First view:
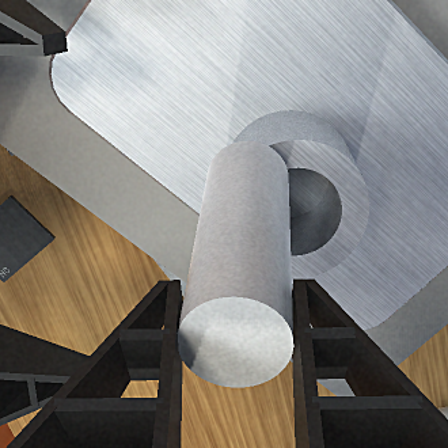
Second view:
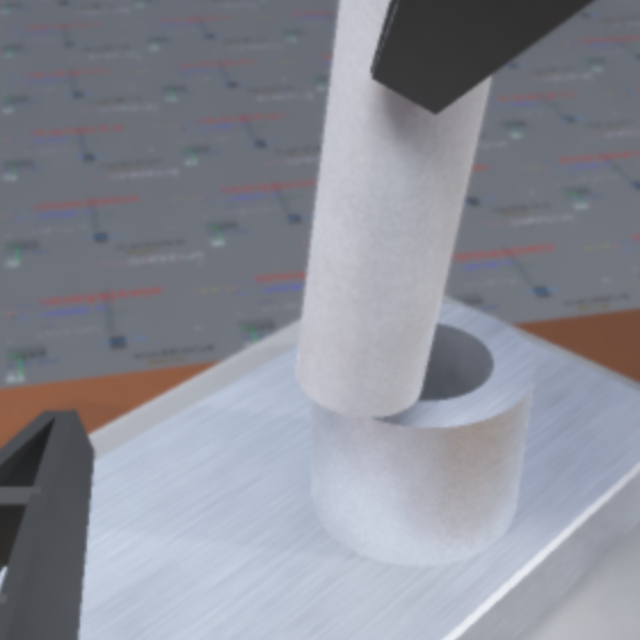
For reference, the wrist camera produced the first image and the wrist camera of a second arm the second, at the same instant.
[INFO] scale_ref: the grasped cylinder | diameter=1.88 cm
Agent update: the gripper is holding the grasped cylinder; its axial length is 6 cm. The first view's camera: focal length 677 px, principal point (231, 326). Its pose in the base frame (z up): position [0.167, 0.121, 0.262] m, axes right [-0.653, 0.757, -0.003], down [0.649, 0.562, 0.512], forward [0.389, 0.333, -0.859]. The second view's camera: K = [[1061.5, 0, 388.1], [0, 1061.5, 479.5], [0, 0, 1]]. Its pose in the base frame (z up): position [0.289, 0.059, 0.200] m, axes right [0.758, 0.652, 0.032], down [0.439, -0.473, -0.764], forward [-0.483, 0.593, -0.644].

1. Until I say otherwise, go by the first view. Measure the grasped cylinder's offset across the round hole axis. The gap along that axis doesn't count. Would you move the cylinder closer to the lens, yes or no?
No

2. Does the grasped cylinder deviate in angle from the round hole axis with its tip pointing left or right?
Right

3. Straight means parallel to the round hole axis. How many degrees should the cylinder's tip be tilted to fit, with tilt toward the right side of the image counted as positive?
-4.0°

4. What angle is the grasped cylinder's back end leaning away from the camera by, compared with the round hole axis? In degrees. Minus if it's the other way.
6.5

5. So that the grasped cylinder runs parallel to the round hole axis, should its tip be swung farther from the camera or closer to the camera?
Farther

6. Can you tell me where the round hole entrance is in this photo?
(295, 213)

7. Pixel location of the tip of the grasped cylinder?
(247, 179)

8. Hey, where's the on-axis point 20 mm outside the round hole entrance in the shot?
(302, 247)

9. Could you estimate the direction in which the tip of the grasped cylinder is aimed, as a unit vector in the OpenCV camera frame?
[0.05, -0.61, 0.79]

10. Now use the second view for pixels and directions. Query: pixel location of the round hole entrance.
(422, 359)

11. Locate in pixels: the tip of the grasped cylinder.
(359, 376)

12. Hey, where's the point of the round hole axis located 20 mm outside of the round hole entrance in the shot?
(429, 245)

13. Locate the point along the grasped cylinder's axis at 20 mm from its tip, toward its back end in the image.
(379, 259)

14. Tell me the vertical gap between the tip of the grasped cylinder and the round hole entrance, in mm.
5

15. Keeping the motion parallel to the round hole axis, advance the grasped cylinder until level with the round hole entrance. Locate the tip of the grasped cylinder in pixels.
(358, 401)

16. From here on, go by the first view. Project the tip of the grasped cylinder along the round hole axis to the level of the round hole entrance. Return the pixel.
(247, 173)

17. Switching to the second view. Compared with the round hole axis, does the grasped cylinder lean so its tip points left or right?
Left
